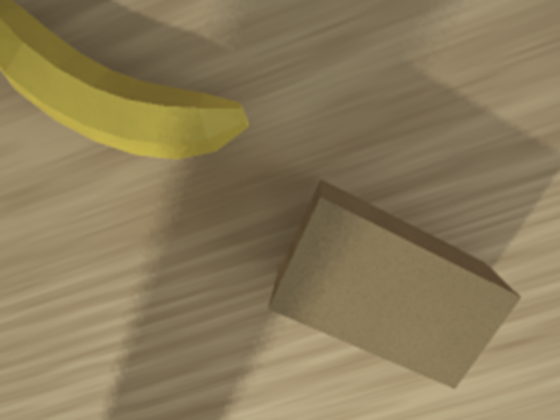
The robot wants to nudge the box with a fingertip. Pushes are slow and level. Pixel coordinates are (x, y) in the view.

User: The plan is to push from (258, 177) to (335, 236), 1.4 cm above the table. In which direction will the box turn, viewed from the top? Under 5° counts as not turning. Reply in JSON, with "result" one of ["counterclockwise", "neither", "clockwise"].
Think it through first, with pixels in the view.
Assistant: In the view, it goes mostly right.
The center of mass is at (387, 283). Projected to the push's height, it's at (384, 274).
The push's line passes through the center of mass.
Pushing right, through the center of mass, slides it with almost no turn.
Answer: {"result": "neither"}
